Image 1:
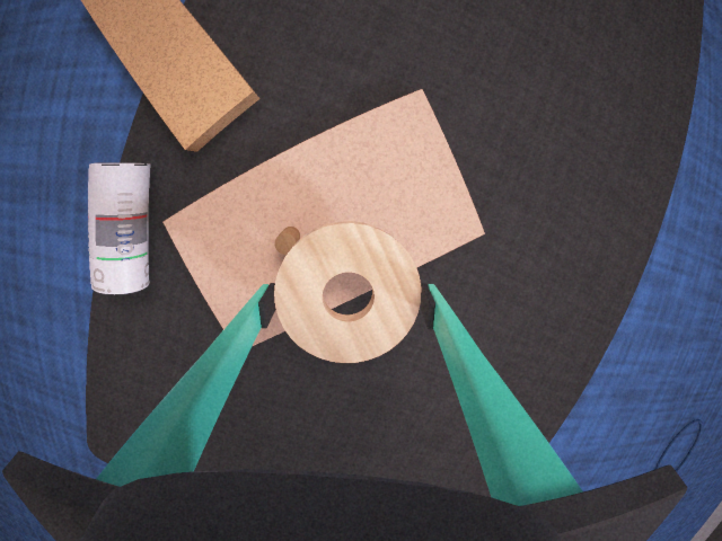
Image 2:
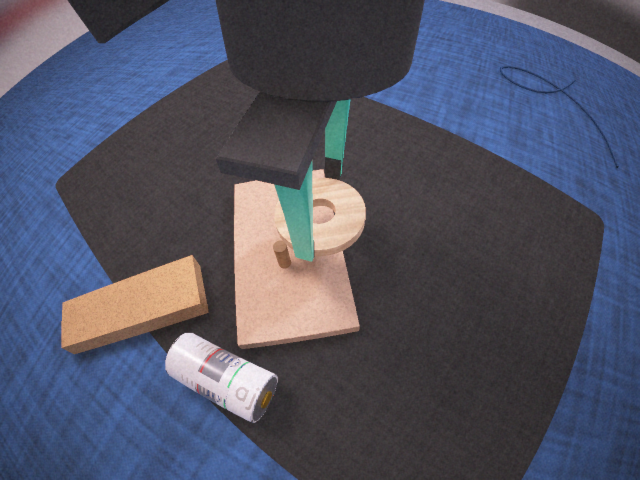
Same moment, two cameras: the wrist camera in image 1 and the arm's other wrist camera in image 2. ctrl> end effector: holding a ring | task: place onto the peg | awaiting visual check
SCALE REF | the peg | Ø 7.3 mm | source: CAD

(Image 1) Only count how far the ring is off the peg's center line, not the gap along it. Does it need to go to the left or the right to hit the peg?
left
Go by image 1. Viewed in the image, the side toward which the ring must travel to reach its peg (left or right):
Left
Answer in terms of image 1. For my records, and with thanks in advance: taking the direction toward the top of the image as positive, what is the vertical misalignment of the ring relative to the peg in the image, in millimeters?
-16.2 mm
